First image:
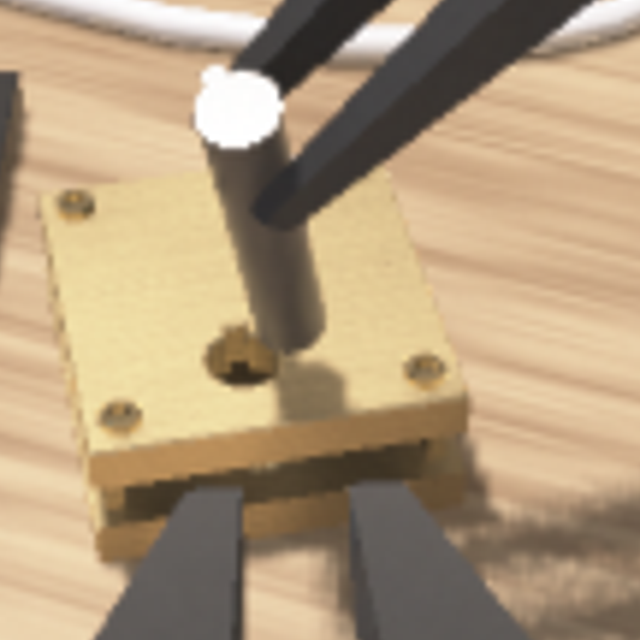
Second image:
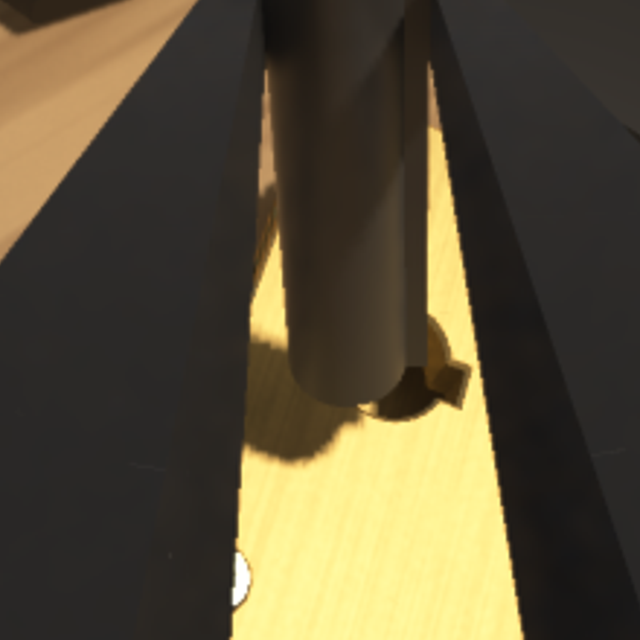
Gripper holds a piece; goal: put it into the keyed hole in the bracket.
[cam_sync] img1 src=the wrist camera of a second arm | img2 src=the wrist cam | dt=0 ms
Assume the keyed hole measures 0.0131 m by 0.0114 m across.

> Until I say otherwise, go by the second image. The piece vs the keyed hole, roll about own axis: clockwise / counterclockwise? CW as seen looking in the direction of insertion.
counterclockwise
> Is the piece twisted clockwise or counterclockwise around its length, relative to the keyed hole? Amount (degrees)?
counterclockwise, 17.6°
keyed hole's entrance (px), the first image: (244, 358)
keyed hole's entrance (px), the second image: (390, 357)
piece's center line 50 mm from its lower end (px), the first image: (244, 138)
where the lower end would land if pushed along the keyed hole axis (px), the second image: (320, 395)
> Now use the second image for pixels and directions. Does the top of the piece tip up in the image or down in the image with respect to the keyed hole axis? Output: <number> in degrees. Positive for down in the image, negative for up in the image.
-15.0
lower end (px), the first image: (290, 321)
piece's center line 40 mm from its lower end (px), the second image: (335, 40)
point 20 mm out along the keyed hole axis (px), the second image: (446, 279)
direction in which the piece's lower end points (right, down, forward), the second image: [0.04, 0.77, 0.64]
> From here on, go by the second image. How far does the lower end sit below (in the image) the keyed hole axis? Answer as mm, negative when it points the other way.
4.1
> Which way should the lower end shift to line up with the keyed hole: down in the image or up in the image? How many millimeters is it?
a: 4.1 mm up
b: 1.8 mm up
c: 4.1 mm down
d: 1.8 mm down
a
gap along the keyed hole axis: 11.1 mm
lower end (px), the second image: (347, 355)
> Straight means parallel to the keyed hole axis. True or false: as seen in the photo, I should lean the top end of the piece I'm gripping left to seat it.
False
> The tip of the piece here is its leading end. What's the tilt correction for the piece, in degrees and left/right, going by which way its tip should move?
13.6° left
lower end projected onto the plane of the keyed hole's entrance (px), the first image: (291, 376)
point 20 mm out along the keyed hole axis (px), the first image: (241, 257)
